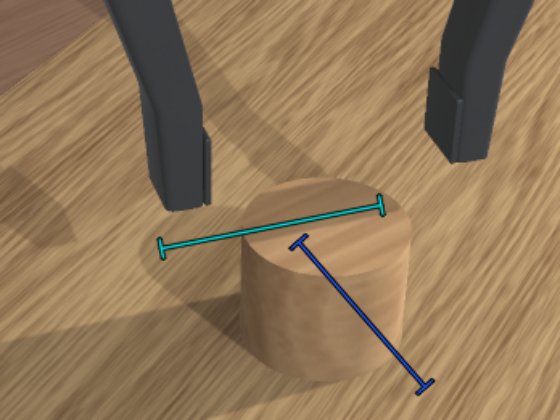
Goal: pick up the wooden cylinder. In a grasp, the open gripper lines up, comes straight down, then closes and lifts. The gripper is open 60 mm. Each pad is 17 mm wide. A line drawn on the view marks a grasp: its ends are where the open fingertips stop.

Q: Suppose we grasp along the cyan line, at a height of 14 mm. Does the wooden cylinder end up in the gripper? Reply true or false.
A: false
